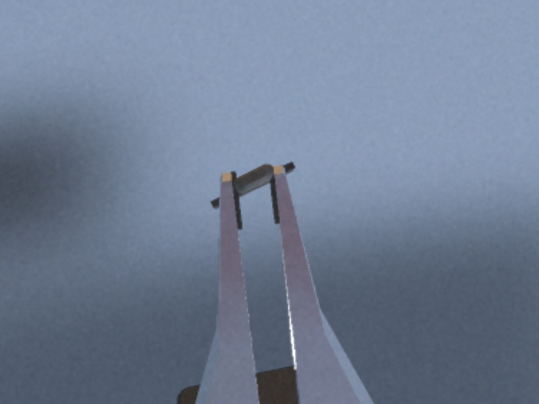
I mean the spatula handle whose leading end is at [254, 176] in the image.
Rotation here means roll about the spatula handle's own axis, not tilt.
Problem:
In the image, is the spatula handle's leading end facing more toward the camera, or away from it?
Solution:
toward
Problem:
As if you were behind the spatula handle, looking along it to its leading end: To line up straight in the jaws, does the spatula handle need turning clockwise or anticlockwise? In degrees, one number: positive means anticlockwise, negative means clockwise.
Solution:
18
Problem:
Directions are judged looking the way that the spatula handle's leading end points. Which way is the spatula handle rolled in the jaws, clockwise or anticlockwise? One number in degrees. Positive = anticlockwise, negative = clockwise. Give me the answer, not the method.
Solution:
-18
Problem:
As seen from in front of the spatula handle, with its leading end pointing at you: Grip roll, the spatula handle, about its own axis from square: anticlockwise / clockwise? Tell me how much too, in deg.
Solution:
anticlockwise, 18 degrees
